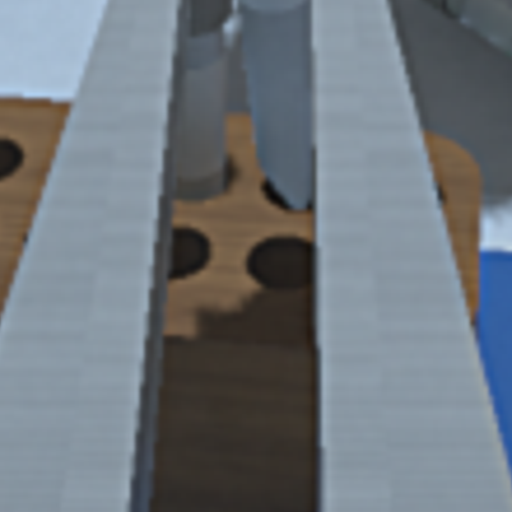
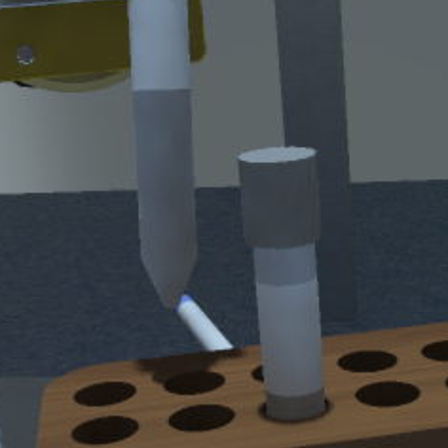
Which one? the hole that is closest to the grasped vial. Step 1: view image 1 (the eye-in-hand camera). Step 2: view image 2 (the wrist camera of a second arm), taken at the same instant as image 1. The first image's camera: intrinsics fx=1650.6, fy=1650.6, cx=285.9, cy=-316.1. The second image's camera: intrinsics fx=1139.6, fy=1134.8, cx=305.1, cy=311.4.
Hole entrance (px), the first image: x=285, y=262
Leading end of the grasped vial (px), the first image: x=299, y=202
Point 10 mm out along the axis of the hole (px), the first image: x=285, y=204
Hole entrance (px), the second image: x=194, y=382
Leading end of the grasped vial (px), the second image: x=171, y=306
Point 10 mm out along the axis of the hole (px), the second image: x=188, y=330
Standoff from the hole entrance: 13.5 mm
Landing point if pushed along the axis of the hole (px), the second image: x=179, y=377
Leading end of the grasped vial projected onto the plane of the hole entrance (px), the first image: x=299, y=282
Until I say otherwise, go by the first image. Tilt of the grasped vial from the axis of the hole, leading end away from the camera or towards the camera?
Away
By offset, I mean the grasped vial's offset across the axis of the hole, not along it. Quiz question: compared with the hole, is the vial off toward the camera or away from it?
Toward it
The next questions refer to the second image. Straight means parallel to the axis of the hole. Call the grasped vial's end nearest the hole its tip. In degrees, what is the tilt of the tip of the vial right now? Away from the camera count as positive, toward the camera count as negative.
-8.2°
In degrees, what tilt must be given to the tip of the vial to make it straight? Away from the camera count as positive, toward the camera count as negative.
+8.2°
